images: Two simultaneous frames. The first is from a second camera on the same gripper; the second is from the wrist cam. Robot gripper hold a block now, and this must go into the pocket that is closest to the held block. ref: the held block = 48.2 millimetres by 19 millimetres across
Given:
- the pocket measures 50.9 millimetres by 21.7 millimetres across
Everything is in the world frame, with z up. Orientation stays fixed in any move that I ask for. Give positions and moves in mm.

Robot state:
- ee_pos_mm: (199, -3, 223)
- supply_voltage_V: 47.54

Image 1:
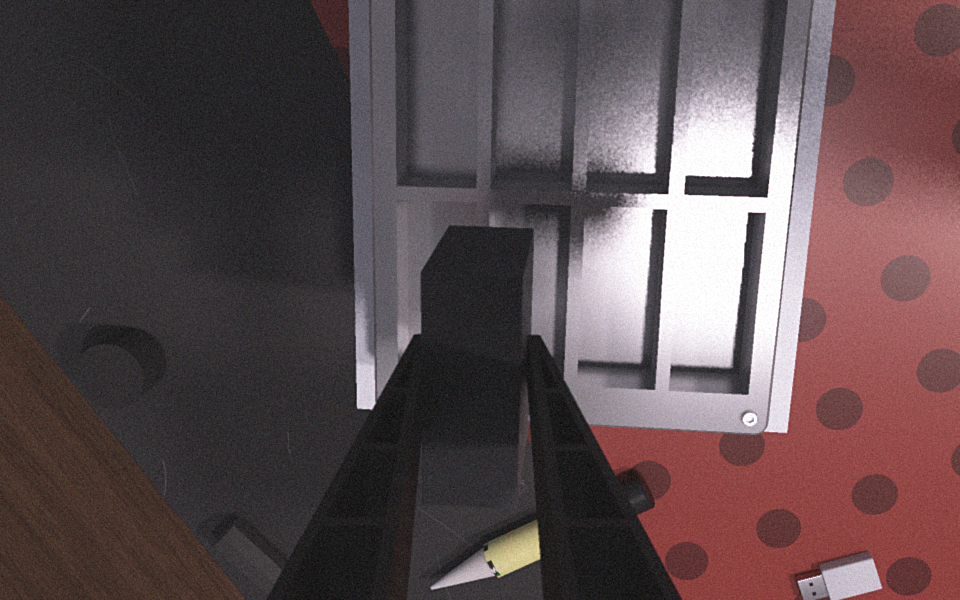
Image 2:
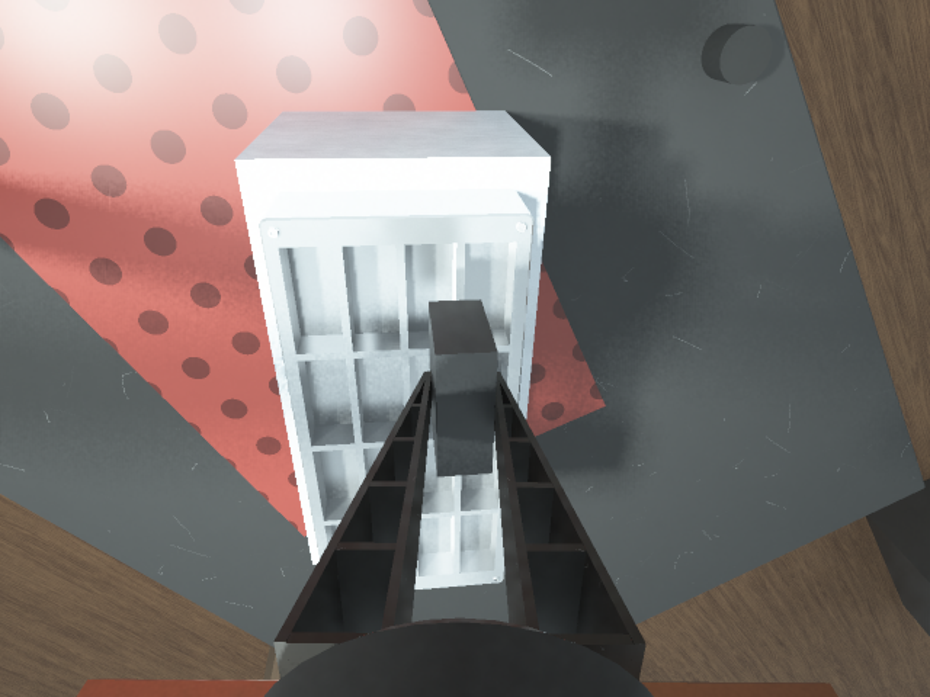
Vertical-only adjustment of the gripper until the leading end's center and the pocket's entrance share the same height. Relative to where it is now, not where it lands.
(0, 0, -43)
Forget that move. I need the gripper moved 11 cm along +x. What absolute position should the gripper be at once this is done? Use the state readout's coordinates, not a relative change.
(309, -3, 223)
